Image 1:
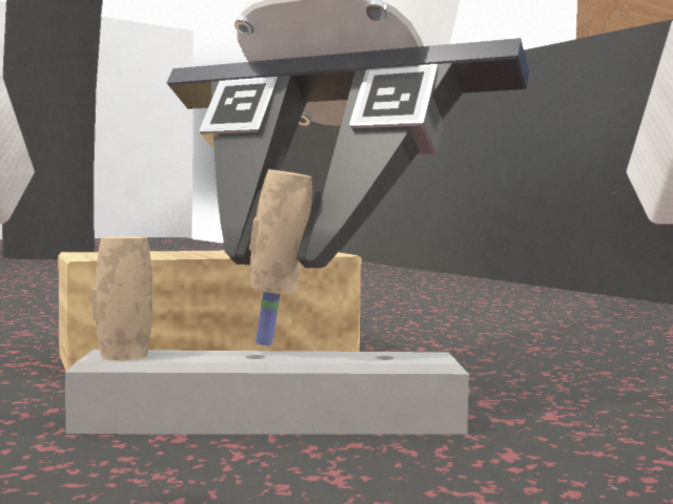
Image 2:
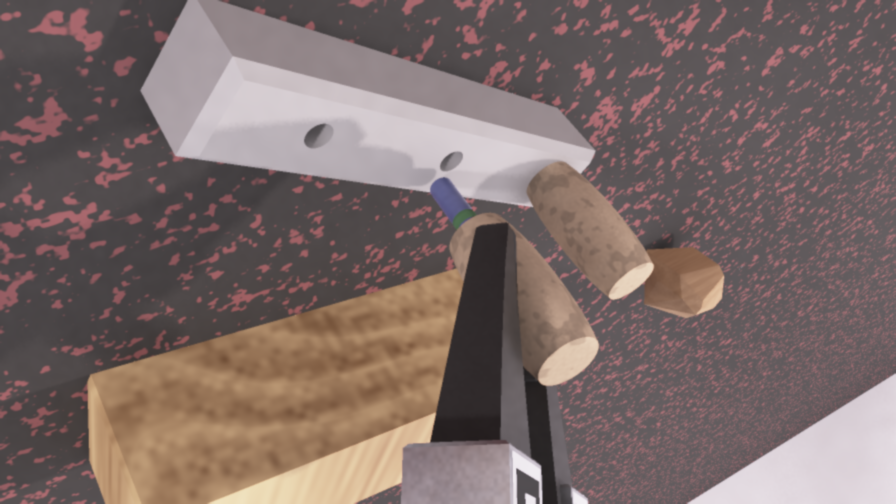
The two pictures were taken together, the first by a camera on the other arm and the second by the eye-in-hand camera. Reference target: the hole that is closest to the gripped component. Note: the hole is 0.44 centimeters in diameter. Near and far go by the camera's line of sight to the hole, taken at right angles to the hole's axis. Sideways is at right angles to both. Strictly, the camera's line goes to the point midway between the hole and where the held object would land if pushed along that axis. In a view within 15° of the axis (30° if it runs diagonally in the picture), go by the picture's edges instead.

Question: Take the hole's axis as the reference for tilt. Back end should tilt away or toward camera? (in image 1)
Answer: away

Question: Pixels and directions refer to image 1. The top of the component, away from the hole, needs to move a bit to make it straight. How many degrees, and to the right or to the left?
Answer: 8° to the left

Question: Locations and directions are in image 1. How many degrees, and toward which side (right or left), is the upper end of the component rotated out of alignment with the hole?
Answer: 8° to the right

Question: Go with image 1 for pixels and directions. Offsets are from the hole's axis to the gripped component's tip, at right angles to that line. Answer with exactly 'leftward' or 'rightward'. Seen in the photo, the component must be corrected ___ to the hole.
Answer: leftward

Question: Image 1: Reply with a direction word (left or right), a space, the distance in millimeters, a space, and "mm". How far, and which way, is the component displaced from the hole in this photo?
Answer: right 1.8 mm

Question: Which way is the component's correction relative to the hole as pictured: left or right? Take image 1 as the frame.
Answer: Left

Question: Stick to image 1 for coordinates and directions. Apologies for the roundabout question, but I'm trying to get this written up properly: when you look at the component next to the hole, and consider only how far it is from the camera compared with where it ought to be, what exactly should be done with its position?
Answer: Move it closer to the camera

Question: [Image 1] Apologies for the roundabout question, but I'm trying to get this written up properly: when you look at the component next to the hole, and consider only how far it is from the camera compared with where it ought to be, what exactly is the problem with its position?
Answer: It's too far from the camera
